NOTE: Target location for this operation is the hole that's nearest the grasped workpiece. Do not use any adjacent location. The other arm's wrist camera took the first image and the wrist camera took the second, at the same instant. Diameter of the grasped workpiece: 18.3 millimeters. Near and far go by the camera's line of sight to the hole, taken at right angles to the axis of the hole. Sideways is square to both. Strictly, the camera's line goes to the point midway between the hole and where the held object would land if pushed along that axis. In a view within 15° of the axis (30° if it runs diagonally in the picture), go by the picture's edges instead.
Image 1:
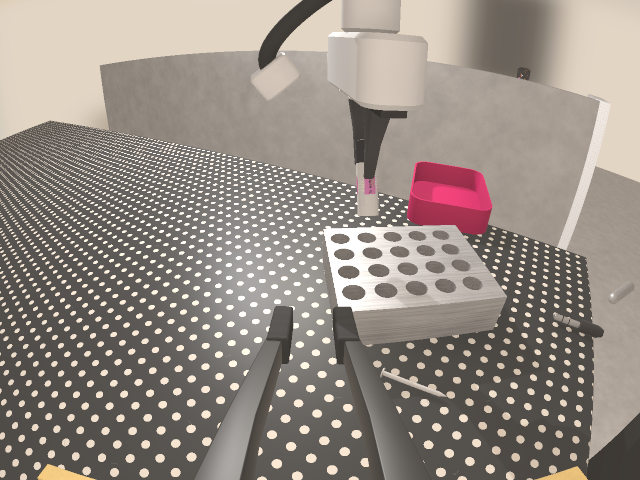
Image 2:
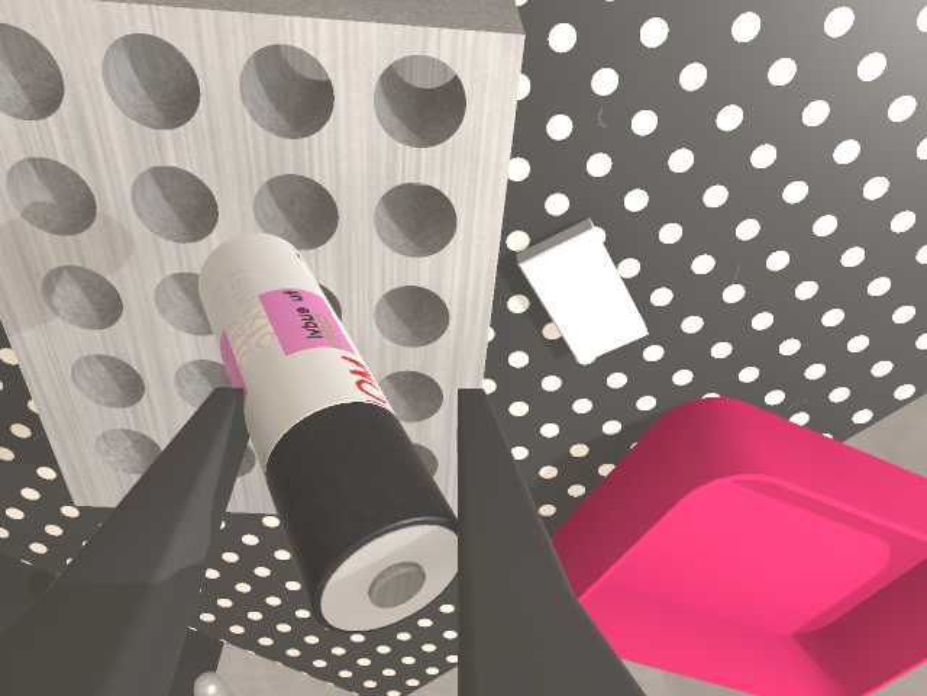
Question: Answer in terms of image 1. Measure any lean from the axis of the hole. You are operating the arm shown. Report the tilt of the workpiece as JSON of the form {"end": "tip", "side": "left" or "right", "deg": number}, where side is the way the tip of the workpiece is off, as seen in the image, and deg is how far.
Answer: {"end": "tip", "side": "right", "deg": 7}
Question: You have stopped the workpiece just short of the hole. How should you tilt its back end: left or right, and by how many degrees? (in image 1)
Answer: Right, 7°
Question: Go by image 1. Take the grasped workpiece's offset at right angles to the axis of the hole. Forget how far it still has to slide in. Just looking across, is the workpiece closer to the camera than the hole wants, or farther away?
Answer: closer
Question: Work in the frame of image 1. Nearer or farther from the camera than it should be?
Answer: nearer
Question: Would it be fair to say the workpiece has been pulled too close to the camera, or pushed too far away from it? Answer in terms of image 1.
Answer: pulled
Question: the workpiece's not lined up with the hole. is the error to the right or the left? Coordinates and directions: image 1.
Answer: to the left
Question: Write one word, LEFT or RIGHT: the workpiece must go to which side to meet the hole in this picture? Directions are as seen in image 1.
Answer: RIGHT
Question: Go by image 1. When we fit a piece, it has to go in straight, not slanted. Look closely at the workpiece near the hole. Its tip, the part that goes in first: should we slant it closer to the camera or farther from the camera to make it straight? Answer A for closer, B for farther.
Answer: B
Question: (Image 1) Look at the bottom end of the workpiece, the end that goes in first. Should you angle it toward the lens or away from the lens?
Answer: away
